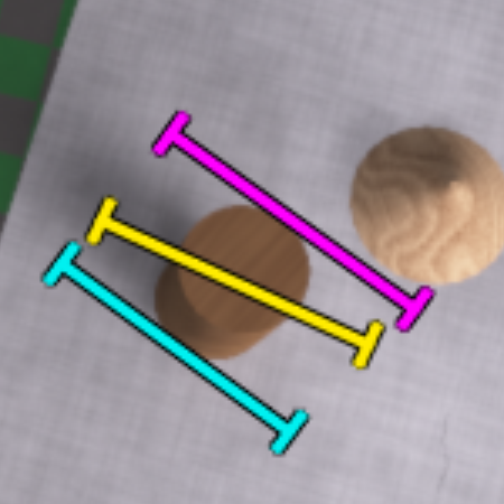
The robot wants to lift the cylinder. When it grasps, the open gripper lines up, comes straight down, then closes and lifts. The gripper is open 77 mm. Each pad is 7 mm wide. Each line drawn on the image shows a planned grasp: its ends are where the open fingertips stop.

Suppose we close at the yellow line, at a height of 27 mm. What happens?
It's held firmly, and lifts cleanly.
